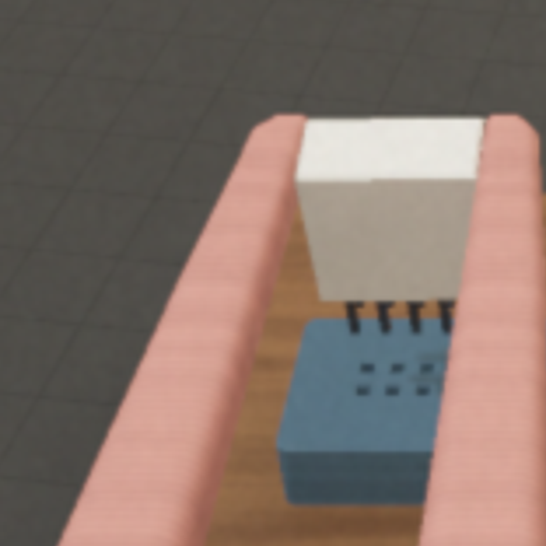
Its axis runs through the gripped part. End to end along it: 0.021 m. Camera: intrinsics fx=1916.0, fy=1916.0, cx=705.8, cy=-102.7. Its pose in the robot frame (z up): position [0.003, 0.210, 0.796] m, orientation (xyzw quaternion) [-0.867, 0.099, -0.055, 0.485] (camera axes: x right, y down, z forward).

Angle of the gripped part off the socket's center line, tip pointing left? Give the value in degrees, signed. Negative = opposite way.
-2

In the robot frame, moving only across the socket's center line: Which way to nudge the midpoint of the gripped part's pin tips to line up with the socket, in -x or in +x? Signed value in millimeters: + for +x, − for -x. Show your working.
Move right ≈ 0.0 mm, along [1.00, -0.03, 0.00]
Move away from the camera ≈ 0.0 mm, along [0.03, 1.00, 0.00]
x: 0.0 × 1.0 + 0.0 × 0.03 = 0.0 mm
So: 0.0

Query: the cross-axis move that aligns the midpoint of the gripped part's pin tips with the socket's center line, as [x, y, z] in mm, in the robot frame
[0.0, 0.0, 0.0]

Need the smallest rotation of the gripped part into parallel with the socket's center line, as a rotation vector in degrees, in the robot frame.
[-9, 2, 0]

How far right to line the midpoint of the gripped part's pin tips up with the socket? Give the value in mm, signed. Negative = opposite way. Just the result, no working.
0.0

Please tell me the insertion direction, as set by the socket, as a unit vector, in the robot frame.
[0.00, 0.00, -1.00]

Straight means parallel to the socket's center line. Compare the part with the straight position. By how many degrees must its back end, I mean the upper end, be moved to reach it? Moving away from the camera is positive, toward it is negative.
+9°

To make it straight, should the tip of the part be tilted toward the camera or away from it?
The tip should be tilted 9° toward the camera.
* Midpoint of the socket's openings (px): [425, 378]
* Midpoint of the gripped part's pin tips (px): [418, 317]
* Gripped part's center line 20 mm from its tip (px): [391, 155]
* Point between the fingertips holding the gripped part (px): [399, 134]
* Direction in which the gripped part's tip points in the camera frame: [0.01, 0.76, 0.65]
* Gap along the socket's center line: 7.1 mm
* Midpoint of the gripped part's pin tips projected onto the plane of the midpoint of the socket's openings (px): [425, 378]
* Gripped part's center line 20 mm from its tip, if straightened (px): [398, 127]
